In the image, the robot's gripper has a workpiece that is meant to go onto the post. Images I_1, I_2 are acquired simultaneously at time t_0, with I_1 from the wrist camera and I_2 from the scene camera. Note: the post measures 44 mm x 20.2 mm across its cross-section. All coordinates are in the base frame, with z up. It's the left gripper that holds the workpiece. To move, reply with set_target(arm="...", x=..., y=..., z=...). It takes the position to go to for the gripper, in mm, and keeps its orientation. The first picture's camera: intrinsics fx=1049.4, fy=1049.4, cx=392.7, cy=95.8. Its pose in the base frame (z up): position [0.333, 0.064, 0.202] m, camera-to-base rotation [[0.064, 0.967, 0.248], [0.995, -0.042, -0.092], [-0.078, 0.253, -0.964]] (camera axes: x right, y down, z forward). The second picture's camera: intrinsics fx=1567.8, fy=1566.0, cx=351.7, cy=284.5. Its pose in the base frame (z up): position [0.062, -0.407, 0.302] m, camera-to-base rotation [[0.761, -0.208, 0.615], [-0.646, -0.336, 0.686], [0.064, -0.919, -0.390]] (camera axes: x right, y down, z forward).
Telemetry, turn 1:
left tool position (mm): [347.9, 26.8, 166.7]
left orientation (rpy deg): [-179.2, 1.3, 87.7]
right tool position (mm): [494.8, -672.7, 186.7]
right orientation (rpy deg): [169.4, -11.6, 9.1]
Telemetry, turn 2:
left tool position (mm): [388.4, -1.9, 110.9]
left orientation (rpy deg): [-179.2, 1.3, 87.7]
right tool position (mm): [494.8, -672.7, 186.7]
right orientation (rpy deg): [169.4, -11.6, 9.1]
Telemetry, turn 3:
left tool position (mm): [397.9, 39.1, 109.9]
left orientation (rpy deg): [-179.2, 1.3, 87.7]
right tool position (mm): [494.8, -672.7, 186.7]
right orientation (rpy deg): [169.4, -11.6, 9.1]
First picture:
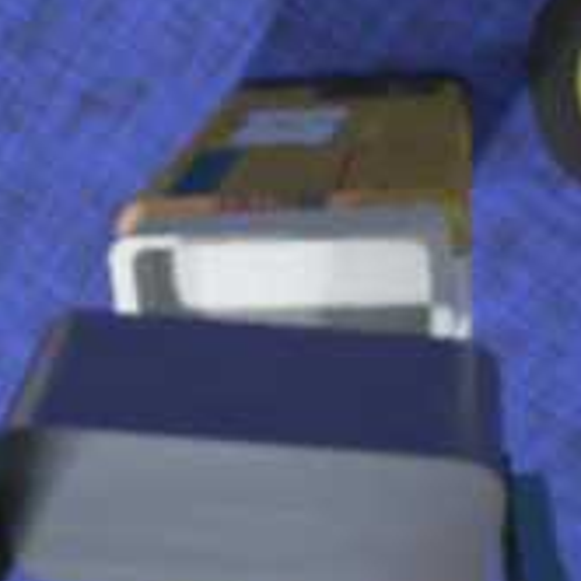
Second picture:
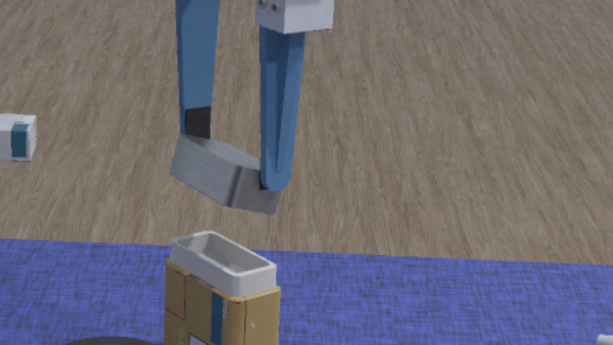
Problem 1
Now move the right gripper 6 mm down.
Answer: set_target(arm="right", x=494.8, y=-672.7, z=180.7)
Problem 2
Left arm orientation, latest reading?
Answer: [-179.2, 1.3, 87.7]
